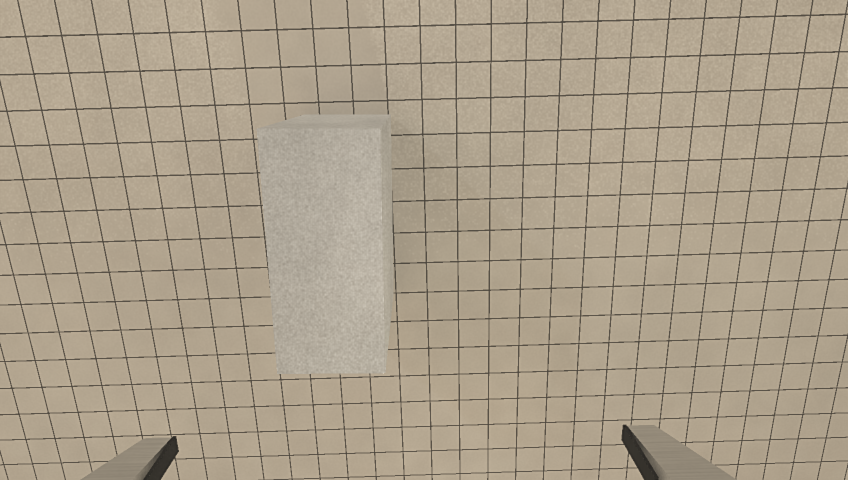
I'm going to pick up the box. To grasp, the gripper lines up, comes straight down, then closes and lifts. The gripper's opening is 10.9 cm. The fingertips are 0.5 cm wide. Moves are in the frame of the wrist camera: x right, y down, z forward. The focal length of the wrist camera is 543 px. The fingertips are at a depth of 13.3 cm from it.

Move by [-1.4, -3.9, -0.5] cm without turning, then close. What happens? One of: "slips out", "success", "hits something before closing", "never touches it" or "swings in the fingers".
never touches it
